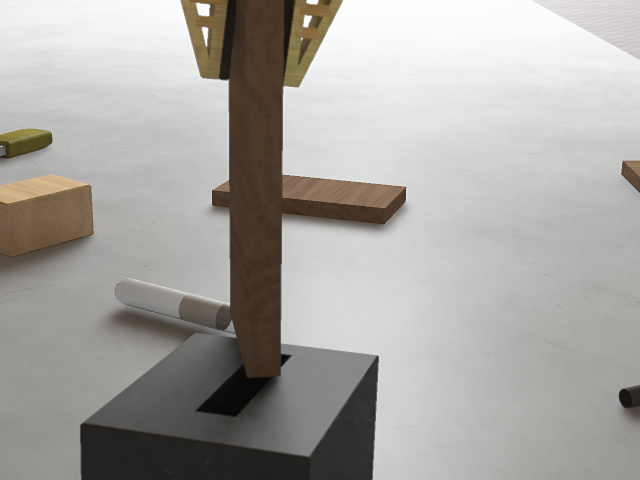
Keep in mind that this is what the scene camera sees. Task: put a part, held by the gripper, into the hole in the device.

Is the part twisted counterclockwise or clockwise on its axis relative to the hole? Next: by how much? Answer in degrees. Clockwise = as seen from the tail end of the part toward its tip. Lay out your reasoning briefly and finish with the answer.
Across its tip, its midline runs from [238, 344] to [269, 342]
Matched to the hole, that would run from [239, 341] to [268, 345]
So it's rolled about 26° counterclockwise
Answer: 26° counterclockwise
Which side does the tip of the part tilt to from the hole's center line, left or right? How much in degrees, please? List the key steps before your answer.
Tip at [253, 343]
50 mm back along its center line: [253, 110]
If it were straight, that would be at [259, 107]
The difference has a component of 5.4 px left
At about 5.02 px/mm, that's 5.4 / 5.02 = 1.1 mm
Its tail end leans asin(1.1 / 50) = 1° that way, so its tip points right
Answer: 1° right
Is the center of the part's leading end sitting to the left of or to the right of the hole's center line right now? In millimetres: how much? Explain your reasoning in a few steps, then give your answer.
Tip at [253, 343], hole at [247, 381]
Gap along the axis ≈ 1.5 mm
Pushed straight in, it lands at [253, 350]
Its miss has a component of 5.7 px right
Scale that way ≈ 4.91 px/mm
Offset = 5.7 / 4.91 = 1.2 mm
Answer: 1.2 mm right
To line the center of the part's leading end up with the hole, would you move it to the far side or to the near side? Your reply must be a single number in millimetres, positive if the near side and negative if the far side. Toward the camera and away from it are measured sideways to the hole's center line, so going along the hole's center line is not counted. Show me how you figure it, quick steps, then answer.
Tip at [253, 343], hole at [247, 381]
Gap along the axis ≈ 1.5 mm
Pushed straight in, it lands at [253, 350]
Its miss has a component of 31.1 px to the far side
Scale that way ≈ 1.69 px/mm
Offset = 31.1 / 1.69 = 18.4 mm
Answer: 18.4
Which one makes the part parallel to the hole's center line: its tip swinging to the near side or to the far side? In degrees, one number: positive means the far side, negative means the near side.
-4
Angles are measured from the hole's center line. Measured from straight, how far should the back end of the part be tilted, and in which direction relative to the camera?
4°, away from the camera
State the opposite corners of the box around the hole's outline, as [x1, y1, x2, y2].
[194, 350, 292, 417]
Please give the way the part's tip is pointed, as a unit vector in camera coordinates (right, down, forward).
[-0.02, 0.95, 0.31]
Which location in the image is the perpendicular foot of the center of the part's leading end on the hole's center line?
[247, 373]
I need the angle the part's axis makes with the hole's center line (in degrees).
5
